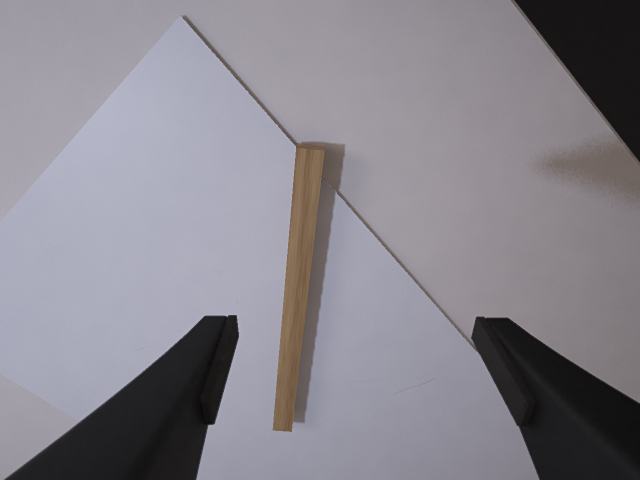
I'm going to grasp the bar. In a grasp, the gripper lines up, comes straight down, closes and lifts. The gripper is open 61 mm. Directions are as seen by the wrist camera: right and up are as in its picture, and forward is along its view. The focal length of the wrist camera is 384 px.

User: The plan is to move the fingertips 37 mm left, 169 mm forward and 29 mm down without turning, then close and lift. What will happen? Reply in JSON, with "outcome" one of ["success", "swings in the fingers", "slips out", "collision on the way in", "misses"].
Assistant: {"outcome": "misses"}

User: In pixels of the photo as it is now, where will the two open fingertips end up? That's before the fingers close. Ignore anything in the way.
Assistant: [236, 312] and [323, 313]

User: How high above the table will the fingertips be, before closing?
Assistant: 14 mm

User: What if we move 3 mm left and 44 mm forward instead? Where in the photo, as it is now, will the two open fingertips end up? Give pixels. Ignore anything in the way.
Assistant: [255, 298] and [417, 299]

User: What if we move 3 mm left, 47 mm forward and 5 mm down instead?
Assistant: [255, 311] and [414, 312]

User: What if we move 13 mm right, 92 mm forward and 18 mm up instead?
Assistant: [304, 248] and [426, 249]

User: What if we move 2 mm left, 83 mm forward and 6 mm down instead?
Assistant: [270, 299] and [399, 300]
